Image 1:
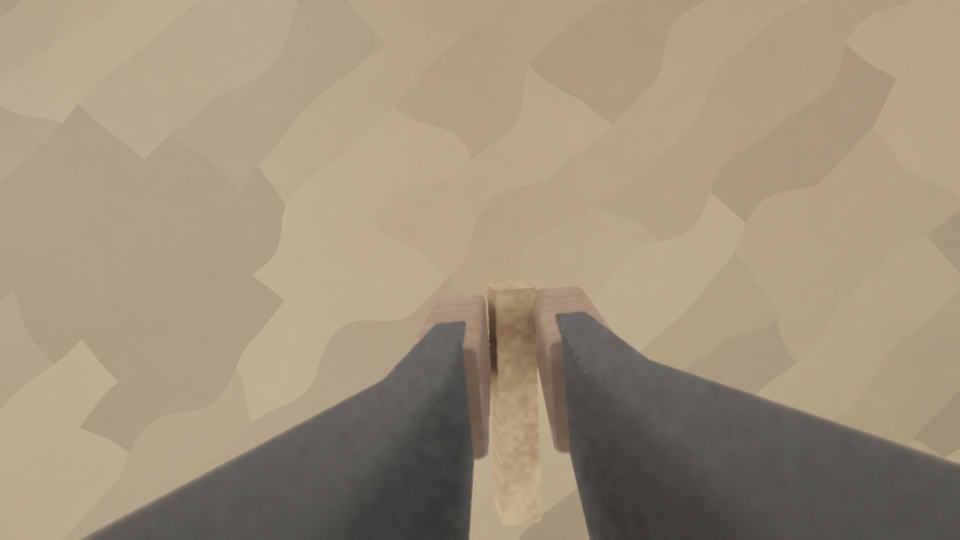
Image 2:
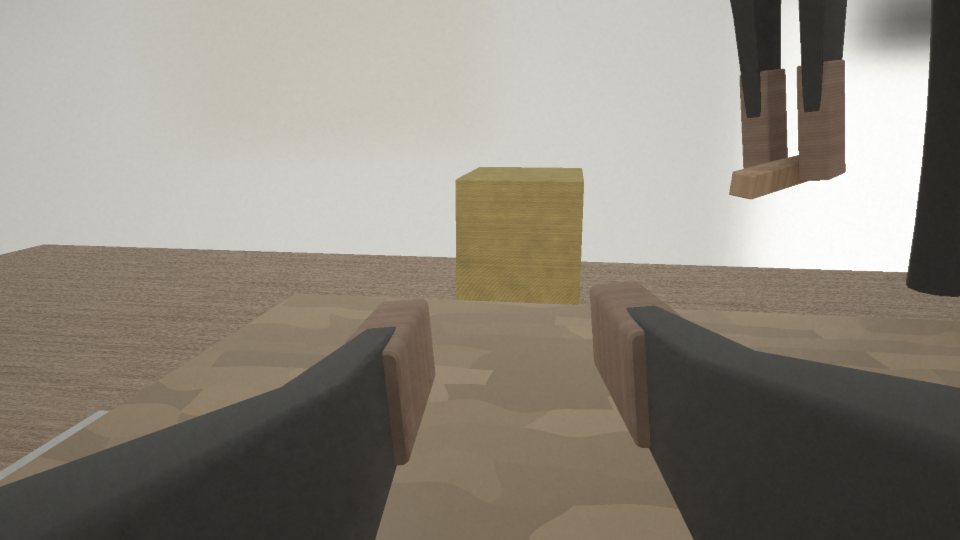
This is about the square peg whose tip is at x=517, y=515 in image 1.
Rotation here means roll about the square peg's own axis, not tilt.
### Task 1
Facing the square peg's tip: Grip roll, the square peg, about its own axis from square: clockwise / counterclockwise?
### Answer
clockwise

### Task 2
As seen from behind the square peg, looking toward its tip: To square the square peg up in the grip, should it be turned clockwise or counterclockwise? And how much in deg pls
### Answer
clockwise, 12°

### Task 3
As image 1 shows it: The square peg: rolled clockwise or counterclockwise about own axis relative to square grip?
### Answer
counterclockwise

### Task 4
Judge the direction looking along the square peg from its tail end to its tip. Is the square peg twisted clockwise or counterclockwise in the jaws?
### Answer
counterclockwise
